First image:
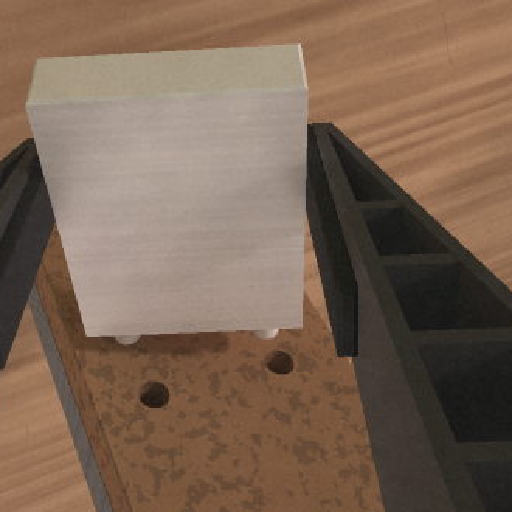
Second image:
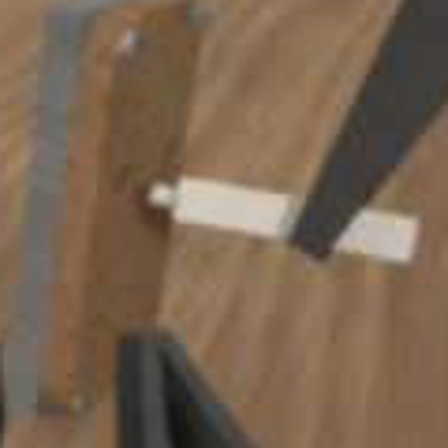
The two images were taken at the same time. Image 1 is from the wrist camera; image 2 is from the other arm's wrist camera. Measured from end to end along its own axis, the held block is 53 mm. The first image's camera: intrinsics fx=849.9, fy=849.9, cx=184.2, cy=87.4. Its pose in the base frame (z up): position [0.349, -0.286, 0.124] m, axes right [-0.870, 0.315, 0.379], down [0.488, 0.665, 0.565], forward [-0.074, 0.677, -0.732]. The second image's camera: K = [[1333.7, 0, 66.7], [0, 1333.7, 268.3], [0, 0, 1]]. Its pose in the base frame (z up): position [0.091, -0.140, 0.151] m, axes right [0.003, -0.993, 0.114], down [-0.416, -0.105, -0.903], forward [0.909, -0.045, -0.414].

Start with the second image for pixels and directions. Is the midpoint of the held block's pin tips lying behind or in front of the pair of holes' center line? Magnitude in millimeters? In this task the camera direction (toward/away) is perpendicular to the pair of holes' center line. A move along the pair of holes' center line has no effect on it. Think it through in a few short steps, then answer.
The second image: leading end at (157, 196), pair of holes at (146, 164)
The first image: leading end at (196, 332), pair of holes at (218, 377)
Let g be the gap along the axis, d the offset away from the second image's camera, and s the offset downward in the second image
s ≈ 5.7 mm
In the second image it looks 4.2 mm out along the axis: 0.92 g + 0.38 d = 4.2
In the first image it looks -5.2 mm across the axis (right is positive): -0.96 d - 0.27 s = -5.2
Solving: g = 3.0 mm, d = 3.8 mm
Answer: 3.8 mm behind
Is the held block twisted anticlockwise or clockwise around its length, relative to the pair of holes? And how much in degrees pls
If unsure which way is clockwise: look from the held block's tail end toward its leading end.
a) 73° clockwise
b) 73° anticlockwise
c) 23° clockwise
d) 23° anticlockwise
c
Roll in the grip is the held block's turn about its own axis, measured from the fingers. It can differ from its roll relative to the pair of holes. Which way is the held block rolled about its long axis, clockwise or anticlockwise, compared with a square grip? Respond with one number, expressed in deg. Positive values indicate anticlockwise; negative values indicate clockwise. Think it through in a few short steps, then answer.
Across its leading end, its midline runs from (155, 205) to (159, 187)
Square in the fingers, that would run from (155, 205) to (159, 187)
So it's rolled about 0°
Answer: 0
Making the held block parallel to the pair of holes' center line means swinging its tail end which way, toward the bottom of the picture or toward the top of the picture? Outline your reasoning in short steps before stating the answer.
Leading end at (157, 196)
50 mm back along its center line: (394, 239)
If it were straight, that would be at (382, 266)
The difference has a component of 28.8 px toward the top of the picture
At about 4.98 px/mm, that's 28.8 / 4.98 = 5.8 mm
Its tail end leans asin(5.8 / 50) = 7° that way, so its leading end points toward the bottom of the picture
Answer: Down
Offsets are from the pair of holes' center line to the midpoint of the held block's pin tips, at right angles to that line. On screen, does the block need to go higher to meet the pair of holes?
Yes
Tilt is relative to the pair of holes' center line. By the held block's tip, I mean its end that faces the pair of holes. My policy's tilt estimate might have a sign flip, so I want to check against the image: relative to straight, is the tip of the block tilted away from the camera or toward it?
The tip is tilted toward the camera.
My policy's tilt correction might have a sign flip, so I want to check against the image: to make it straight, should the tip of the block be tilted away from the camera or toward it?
The tip should be tilted away from the camera.
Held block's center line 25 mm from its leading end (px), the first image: (184, 228)
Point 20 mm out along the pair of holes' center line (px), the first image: (244, 287)
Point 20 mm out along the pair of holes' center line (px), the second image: (232, 190)
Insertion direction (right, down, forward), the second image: [-0.86, -0.30, 0.41]
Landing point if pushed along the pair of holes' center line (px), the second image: (145, 192)
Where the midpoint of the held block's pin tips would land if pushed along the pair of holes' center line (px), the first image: (193, 345)
